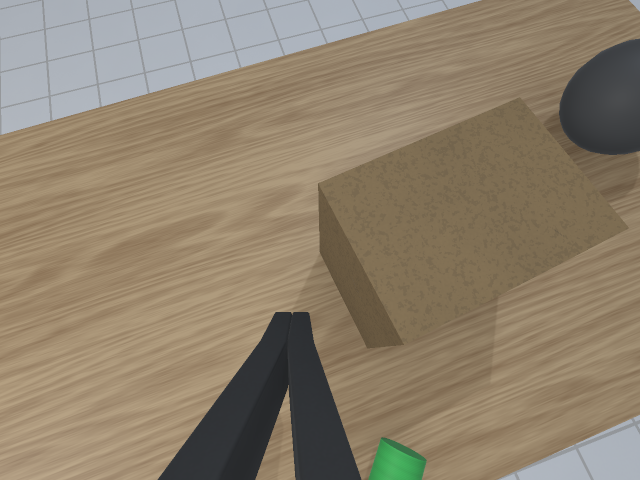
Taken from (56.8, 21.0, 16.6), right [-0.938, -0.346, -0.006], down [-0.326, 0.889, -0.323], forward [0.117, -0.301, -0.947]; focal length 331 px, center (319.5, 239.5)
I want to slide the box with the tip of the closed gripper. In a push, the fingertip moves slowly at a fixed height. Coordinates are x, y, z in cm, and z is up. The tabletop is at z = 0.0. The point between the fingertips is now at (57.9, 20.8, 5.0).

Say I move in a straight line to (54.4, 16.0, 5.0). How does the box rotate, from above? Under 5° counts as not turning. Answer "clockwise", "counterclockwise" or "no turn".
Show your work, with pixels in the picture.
The push goes from (292, 334) to (430, 240).
In the picture, it goes mostly right.
The center of mass is at (430, 243). Projected to the push's height, it's at (441, 233).
The push's line passes through the center of mass.
Pushing right, through the center of mass, slides it with almost no turn.
Answer: no turn
